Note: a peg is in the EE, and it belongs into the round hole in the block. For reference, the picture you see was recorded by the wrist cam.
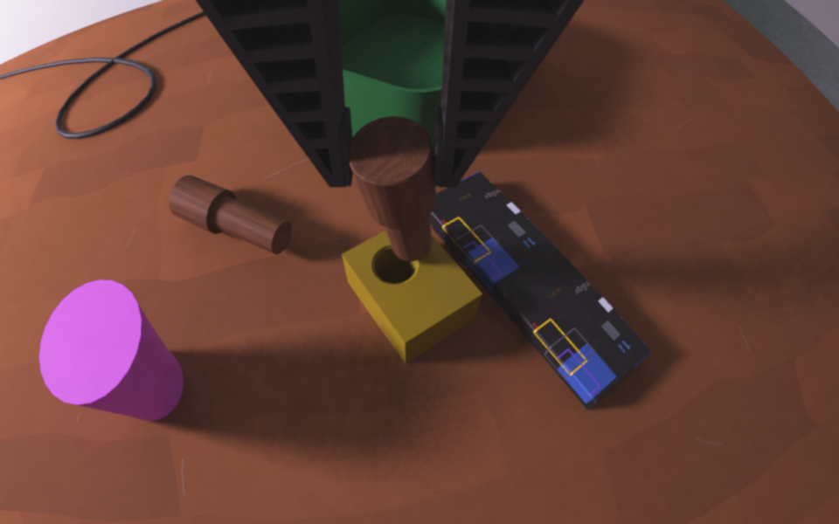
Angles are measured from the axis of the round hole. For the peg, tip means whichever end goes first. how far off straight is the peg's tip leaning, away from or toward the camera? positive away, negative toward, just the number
+12°

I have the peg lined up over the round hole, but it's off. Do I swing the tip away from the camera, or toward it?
Toward the camera.

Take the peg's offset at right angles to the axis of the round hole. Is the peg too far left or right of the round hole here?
right

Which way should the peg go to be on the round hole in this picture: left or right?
left

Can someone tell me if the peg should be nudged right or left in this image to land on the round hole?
It should be nudged left.

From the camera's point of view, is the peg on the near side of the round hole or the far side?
The far side.

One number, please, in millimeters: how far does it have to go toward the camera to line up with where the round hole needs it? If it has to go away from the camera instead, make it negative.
+7 mm

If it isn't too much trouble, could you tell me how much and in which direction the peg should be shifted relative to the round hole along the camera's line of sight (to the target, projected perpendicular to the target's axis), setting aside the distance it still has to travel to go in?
7 mm toward the camera

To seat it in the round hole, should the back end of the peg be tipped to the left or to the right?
right

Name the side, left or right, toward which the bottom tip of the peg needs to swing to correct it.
left
